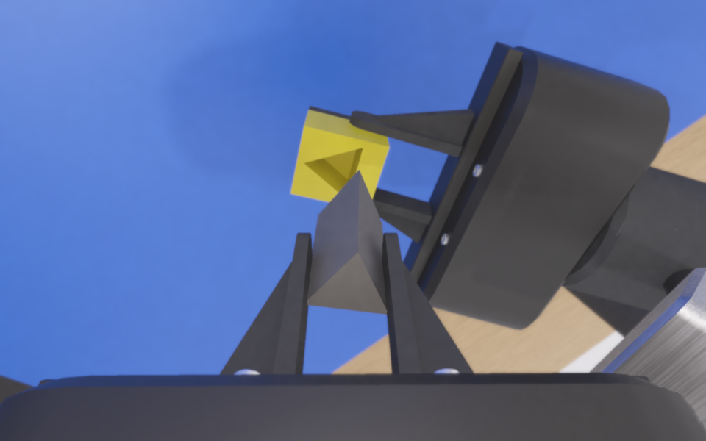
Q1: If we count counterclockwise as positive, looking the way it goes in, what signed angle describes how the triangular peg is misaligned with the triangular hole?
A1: 36°

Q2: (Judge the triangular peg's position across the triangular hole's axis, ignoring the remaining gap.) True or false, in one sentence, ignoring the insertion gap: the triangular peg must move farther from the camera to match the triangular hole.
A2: False, it must not move farther from the camera.

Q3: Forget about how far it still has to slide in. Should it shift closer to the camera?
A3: Yes

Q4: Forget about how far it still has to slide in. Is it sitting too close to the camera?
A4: No

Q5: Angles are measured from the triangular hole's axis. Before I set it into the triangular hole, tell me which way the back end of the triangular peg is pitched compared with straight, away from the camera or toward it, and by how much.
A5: Away from the camera by 2°

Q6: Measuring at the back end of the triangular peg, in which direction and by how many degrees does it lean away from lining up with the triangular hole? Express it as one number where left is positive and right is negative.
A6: +2°

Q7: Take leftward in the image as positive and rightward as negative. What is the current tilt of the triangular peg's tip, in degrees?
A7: -2°

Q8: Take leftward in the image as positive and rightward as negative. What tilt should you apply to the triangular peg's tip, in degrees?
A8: 2°

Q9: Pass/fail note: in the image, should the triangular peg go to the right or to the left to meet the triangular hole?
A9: To the left
